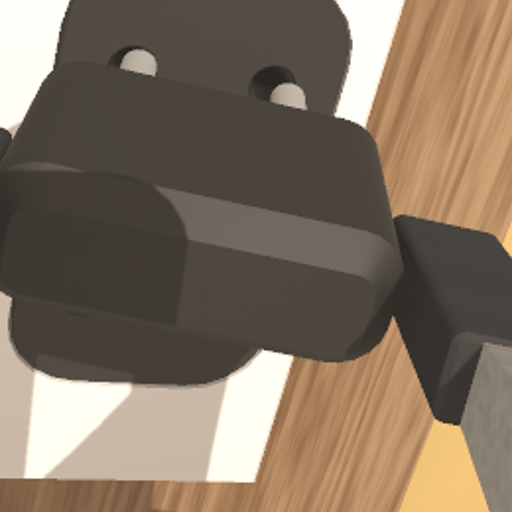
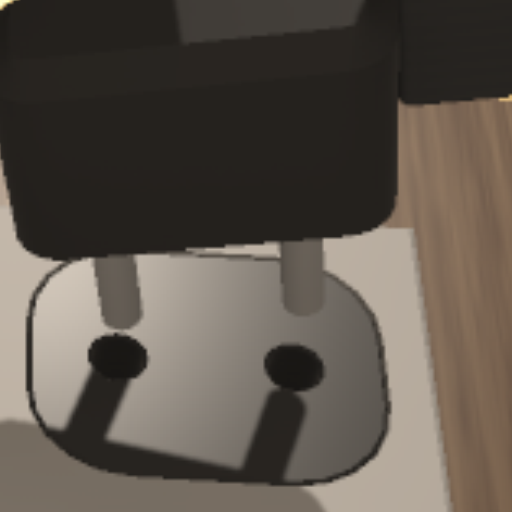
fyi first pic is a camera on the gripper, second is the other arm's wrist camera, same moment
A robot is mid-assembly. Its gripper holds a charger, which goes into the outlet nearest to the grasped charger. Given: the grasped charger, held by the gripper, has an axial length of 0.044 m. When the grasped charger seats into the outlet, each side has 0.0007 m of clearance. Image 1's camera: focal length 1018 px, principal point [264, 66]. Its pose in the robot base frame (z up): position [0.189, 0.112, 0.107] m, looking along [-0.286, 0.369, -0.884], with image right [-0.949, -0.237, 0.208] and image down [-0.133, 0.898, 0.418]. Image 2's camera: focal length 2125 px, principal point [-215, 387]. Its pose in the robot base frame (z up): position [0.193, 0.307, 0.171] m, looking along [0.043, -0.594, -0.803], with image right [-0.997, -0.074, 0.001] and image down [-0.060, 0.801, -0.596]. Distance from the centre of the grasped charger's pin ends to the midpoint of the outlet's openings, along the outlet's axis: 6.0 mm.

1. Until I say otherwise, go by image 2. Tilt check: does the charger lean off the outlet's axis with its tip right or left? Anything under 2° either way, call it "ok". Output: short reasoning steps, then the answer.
Tip at [212, 310]
30 mm back along its center line: [193, 116]
If it were straight, that would be at [263, 113]
The difference has a component of 66.7 px left
At about 10.61 px/mm, that's 66.7 / 10.61 = 6.3 mm
Its back end leans asin(6.3 / 30) = 12° that way, so its tip points right
=> Right
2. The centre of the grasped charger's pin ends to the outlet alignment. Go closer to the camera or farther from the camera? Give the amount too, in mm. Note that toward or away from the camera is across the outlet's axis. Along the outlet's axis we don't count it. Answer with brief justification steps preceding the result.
Image 2: tip at [212, 310], outlet at [205, 362]
Image 1: tip at [214, 81], outlet at [203, 78]
Let g be the gap along the axis, d the offset away from image 2's camera, and s the offset to the right in image 2
s ≈ -0.7 mm
In image 2 it looks 5.5 mm out along the axis: 0.62 g + 0.78 d = 5.5
In image 1 it looks 0.8 mm out along the axis: 0.46 g - 0.64 d + 0.62 s = 0.8
Solving: g = 5.9 mm, d = 2.3 mm
=> Closer, 2.3 mm
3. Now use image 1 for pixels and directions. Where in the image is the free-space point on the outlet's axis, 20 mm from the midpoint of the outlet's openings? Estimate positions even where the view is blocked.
[231, 153]
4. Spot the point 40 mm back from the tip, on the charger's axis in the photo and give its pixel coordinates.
[192, 258]
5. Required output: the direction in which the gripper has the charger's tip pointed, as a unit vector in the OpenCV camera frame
[0.00, -0.38, 0.92]
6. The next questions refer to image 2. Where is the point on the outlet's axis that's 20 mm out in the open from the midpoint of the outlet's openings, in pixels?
[237, 242]
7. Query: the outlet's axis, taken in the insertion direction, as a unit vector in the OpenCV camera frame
[0.00, 0.60, 0.80]
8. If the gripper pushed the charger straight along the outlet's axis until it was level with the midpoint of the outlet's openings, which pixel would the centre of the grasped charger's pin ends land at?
[203, 344]
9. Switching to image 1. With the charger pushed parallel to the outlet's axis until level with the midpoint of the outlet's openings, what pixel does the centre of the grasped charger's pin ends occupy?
[206, 61]
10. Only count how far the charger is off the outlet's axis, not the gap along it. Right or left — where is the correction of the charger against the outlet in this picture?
Left
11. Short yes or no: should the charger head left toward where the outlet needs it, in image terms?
Yes
